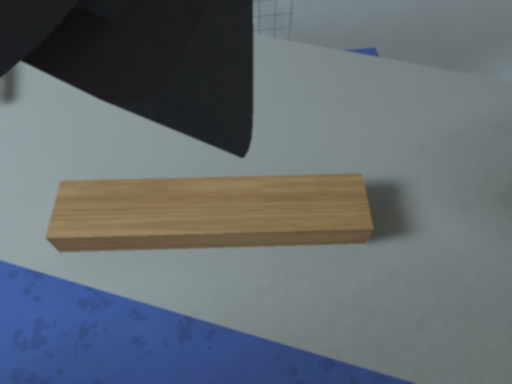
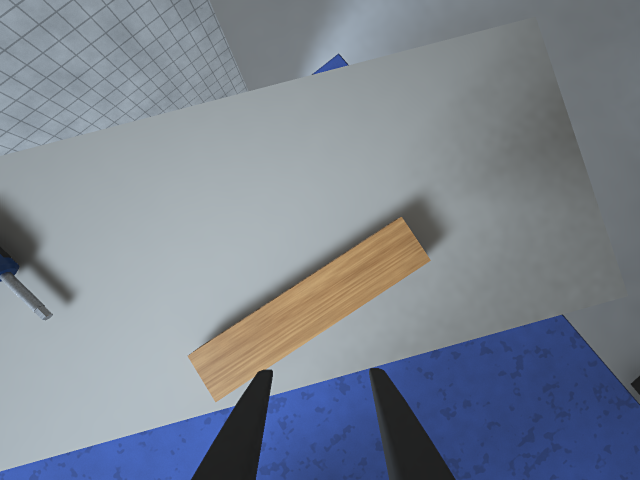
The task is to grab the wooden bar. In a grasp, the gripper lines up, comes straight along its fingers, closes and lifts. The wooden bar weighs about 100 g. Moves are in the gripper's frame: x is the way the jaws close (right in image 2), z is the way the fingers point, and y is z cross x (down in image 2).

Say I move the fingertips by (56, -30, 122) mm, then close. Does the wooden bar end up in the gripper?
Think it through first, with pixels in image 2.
Open fingertips: (361, 222) and (414, 221)
Their height above the table: 12 mm
Way in: clear.
The fingers overlap it by 11 mm from their tips.
They meet a corner or a slope.
That's too steep for friction to hold.
Answer: No.

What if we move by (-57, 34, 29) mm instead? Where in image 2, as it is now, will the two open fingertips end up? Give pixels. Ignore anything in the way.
(187, 377) and (260, 376)

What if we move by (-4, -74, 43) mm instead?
(267, 188) and (354, 187)

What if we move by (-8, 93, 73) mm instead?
(284, 385) and (337, 384)

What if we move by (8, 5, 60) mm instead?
(299, 304) and (365, 303)

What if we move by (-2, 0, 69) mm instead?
(284, 289) and (348, 289)

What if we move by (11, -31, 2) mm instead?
(294, 311) and (398, 310)

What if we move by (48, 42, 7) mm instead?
(371, 420) and (453, 419)
